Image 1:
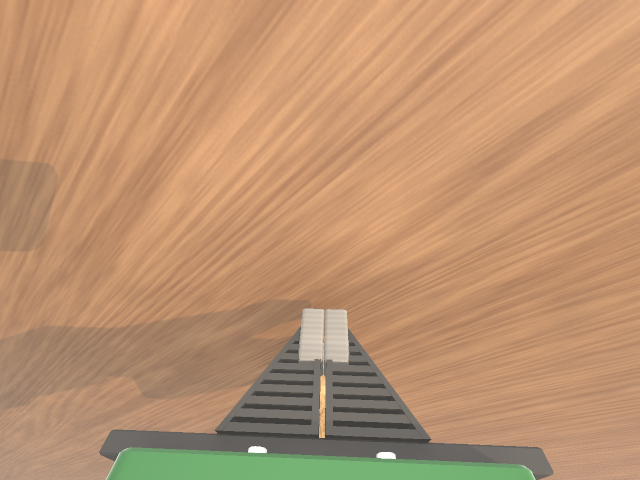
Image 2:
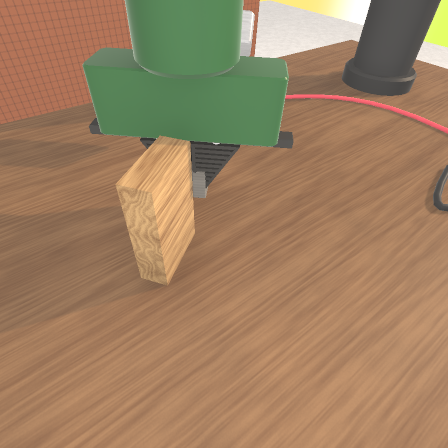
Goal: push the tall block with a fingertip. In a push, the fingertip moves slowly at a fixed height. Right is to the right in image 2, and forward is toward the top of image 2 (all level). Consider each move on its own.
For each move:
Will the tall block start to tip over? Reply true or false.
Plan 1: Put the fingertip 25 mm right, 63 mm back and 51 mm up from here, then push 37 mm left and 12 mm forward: true
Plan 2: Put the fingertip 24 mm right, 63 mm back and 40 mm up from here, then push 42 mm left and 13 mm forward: true
